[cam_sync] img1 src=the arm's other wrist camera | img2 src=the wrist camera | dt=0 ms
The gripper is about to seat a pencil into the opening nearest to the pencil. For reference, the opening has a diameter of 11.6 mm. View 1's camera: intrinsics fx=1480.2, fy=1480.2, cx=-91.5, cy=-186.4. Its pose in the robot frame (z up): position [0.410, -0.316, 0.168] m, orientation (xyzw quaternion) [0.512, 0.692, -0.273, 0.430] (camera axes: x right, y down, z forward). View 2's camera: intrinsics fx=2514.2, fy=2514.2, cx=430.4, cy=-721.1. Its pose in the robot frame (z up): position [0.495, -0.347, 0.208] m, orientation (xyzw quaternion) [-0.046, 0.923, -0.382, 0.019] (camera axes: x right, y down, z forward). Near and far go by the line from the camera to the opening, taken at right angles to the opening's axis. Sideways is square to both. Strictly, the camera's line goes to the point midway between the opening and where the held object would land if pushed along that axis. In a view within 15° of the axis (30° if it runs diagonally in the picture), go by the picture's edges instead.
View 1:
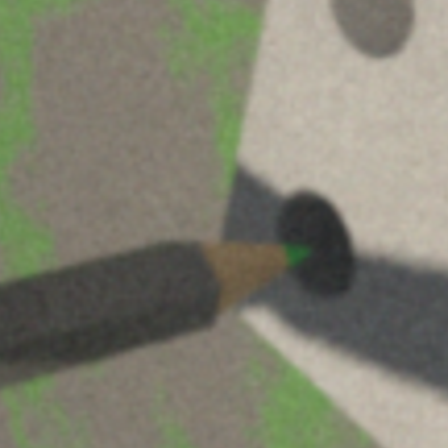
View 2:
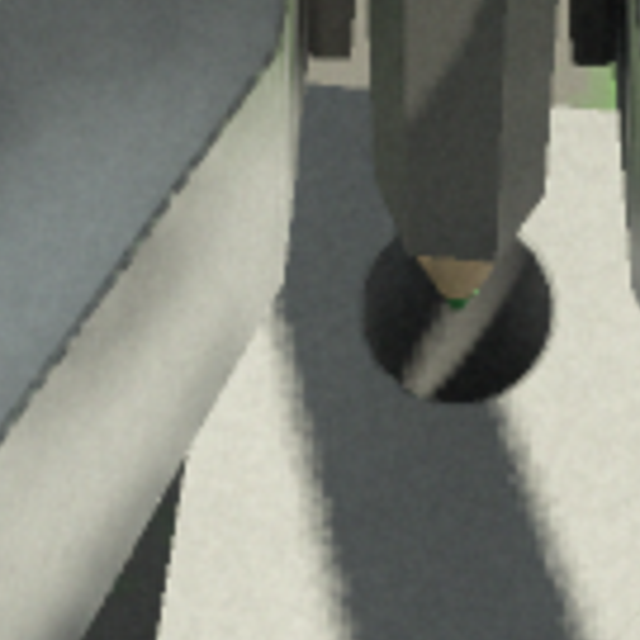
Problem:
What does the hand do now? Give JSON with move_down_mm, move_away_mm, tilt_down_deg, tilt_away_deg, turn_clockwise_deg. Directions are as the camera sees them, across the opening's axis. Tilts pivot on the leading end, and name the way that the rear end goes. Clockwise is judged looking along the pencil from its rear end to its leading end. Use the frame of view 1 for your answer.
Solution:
{"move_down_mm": -0.4, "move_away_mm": 0.6, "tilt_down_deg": 0, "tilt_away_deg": 0, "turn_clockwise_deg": 0}
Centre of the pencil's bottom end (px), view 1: x=305, y=251
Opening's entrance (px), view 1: x=313, y=244
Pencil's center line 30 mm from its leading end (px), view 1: x=74, y=314
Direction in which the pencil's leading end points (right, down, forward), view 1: [0.88, -0.06, 0.48]
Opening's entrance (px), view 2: x=456, y=303
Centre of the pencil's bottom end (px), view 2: x=457, y=302
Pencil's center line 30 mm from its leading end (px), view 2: x=461, y=58
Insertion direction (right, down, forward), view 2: [0.00, 0.71, 0.71]
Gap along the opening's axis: 0.2 cm
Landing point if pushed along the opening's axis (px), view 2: x=457, y=315
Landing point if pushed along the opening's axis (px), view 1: x=317, y=247
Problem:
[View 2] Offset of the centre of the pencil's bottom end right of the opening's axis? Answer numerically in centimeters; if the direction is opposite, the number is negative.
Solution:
0.0
